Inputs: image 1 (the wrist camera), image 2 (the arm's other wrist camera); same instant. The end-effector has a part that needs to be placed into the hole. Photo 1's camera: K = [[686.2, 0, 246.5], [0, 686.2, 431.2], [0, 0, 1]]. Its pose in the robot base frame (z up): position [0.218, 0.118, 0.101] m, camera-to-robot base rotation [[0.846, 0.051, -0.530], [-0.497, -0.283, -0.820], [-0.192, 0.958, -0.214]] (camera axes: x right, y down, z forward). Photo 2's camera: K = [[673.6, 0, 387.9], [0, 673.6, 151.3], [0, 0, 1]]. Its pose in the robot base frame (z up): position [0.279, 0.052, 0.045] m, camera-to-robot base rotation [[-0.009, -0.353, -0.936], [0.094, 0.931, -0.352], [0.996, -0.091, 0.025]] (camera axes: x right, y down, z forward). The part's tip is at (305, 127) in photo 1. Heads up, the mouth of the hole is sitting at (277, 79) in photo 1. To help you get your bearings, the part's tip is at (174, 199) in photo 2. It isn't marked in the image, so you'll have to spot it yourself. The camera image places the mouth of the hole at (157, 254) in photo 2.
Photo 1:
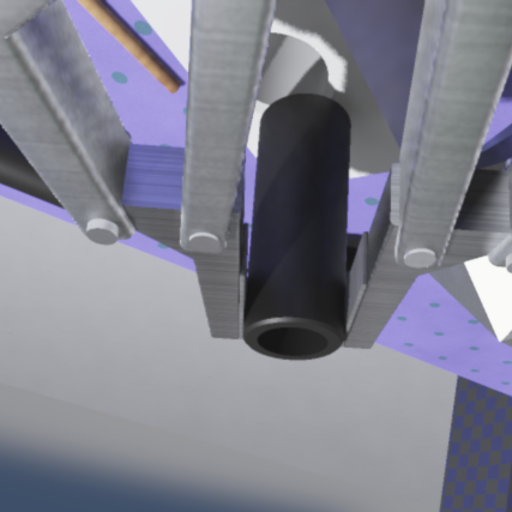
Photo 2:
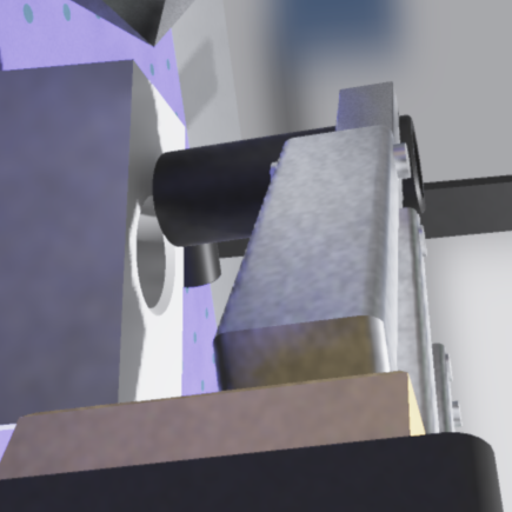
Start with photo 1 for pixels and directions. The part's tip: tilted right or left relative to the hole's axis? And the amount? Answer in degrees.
Left, 7°
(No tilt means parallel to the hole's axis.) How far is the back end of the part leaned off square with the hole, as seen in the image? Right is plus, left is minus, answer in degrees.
7°
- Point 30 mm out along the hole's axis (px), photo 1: (249, 207)
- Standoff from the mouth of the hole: 4.0 mm
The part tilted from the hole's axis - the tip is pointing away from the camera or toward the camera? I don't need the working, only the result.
Away
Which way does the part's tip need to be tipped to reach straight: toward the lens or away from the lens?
Toward the lens, by 4°.
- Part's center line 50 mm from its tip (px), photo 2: (415, 163)
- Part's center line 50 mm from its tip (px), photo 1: (292, 339)
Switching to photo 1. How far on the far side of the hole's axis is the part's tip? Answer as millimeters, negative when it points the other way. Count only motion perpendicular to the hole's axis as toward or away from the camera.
7.7
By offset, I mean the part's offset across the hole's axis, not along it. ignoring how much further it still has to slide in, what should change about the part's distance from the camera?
make it closer
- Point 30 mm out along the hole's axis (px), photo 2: (305, 240)
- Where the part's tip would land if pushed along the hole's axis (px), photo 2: (155, 200)
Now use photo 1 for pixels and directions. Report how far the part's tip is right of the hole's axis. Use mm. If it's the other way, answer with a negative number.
7.8
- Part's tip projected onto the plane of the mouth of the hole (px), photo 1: (308, 111)
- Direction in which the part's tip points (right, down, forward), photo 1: [0.07, -0.96, 0.28]
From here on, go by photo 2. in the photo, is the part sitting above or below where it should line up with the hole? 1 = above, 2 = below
1
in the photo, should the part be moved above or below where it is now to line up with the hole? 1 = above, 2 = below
2
